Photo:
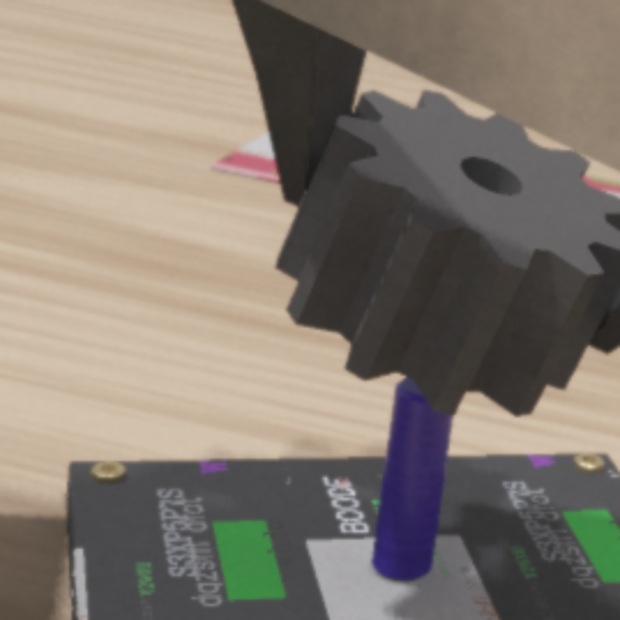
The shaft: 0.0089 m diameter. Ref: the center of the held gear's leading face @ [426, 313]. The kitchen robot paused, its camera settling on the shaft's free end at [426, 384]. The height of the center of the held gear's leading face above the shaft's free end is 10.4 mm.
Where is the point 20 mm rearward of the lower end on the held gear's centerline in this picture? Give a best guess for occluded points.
[481, 197]
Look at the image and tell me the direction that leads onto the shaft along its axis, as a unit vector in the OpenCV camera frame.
[-0.16, 0.96, 0.22]
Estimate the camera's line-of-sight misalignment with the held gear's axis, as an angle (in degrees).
60 degrees
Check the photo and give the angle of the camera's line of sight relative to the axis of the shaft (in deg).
66 degrees
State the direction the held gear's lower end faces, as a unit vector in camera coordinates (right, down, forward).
[-0.42, 0.84, 0.34]
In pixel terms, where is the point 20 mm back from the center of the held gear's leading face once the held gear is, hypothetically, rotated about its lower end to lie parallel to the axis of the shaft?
[445, 178]
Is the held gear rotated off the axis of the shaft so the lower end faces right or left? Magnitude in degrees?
Left, 15 degrees
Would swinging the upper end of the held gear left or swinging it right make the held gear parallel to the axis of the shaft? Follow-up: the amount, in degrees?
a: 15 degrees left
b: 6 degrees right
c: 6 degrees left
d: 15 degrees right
a
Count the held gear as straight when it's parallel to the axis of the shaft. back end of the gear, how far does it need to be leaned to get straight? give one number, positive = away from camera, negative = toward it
+10°
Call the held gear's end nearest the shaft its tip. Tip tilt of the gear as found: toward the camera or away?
As found, the tip is tilted 10° away from the camera.
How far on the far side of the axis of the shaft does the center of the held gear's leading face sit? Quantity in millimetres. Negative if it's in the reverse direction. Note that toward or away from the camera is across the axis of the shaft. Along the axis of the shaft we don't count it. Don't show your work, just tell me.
0.5
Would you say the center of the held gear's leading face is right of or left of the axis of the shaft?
Left
